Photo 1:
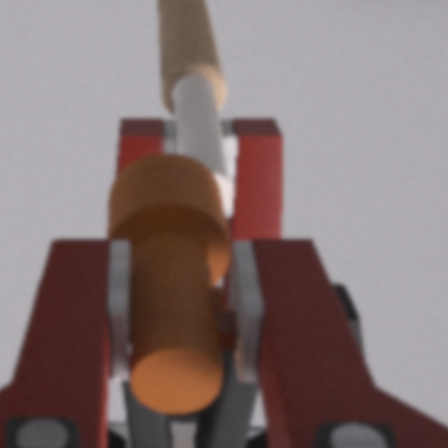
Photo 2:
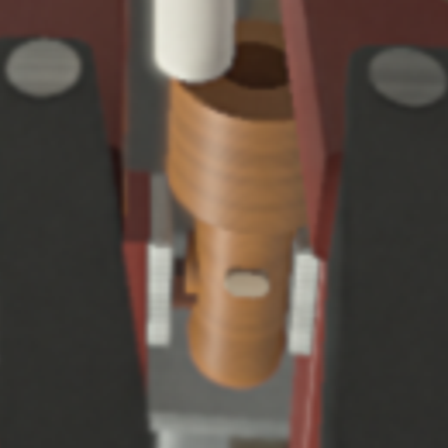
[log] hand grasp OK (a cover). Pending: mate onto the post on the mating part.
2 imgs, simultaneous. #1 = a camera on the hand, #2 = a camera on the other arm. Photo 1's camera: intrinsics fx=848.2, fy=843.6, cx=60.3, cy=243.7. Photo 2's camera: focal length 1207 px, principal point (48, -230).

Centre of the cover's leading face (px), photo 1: (164, 200)
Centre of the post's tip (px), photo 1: (207, 196)
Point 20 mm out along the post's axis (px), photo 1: (216, 266)
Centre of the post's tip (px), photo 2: (192, 54)
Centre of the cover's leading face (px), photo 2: (256, 65)
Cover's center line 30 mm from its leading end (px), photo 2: (240, 291)
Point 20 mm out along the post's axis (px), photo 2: (188, 198)
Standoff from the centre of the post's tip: 0.8 mm
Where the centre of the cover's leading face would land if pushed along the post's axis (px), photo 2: (256, 59)
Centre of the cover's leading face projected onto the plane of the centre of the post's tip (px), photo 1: (164, 198)
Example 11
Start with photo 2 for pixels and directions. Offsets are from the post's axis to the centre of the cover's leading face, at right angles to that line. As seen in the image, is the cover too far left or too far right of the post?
Too far right
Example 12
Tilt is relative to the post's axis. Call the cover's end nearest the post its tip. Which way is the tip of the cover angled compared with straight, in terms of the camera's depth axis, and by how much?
Away from the camera, 4.8°
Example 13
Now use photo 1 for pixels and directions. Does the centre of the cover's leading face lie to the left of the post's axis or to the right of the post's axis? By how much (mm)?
Left, 6.3 mm
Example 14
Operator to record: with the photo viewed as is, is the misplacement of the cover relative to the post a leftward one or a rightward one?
Leftward
